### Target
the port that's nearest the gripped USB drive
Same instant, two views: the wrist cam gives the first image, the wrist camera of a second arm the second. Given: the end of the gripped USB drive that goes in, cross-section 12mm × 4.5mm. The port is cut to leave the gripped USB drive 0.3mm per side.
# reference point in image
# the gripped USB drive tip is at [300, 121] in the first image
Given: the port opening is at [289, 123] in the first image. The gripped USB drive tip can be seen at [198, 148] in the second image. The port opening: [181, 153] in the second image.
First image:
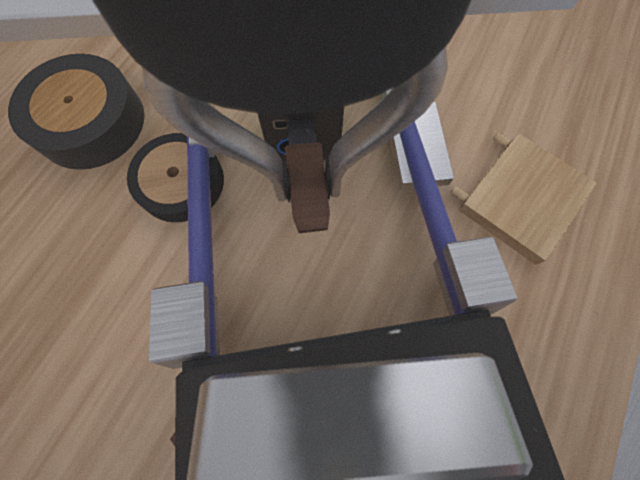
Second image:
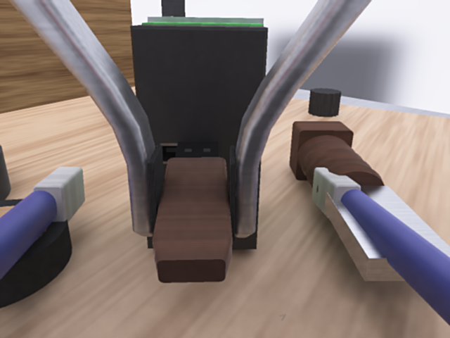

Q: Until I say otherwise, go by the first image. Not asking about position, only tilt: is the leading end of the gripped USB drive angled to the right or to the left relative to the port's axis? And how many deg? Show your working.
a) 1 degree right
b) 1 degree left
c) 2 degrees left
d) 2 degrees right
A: Leading end at [300, 121]
30 mm back along its center line: [307, 186]
If it were straight, that would be at [304, 183]
The difference has a component of 3.2 px to the right
At about 2.4 px/mm, that's 3.2 / 2.4 = 1.3 mm
Its tail end leans asin(1.3 / 30) = 2° that way, so its leading end points to the left
So: c

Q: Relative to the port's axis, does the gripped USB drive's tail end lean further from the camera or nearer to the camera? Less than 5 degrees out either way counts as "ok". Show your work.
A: Leading end at [300, 121]
30 mm back along its center line: [307, 186]
If it were straight, that would be at [304, 183]
The difference has a component of 4.2 px further from the camera
At about 1.05 px/mm, that's 4.2 / 1.05 = 4.0 mm
Its tail end leans asin(4.0 / 30) = 8° that way, so its leading end points nearer to the camera
So: further

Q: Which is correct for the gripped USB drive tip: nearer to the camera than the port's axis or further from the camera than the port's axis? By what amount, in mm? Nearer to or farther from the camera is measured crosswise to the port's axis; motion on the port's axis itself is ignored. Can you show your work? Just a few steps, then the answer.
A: The first image: leading end at [300, 121], port at [289, 123]
The second image: leading end at [198, 148], port at [181, 153]
Let g be the gap along the axis, d the offset away from the first image's camera, and s the offset to the right in the first image
s ≈ 4.9 mm
In the first image it looks -0.8 mm out along the axis: 0.82 g + 0.57 d - 0.01 s = -0.8
In the second image it looks -3.1 mm out along the axis: 0.37 g + 0.89 d - 0.26 s = -3.1
Solving: g = 0.7 mm, d = -2.4 mm
So: 2.4 mm nearer

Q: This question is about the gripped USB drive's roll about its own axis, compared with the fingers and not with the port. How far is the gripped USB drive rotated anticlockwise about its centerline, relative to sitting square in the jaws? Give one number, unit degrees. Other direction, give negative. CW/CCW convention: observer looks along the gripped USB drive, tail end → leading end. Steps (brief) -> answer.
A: Across its leading end, its midline runs from [286, 122] to [313, 120]
Square in the fingers, that would run from [286, 122] to [313, 120]
So it's rolled about 0°
So: 0

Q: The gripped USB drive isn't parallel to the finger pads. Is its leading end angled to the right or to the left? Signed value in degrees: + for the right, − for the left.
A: -2
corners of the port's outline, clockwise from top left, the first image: [274, 121], [303, 119], [303, 126], [275, 128]
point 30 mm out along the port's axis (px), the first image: [292, 185]
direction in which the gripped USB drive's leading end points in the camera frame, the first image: [-0.12, -0.97, 0.19]
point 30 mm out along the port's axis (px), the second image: [167, 200]
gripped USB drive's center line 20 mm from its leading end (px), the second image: [196, 184]
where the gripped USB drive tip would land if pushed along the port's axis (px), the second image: [198, 147]
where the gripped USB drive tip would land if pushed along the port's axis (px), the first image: [300, 120]
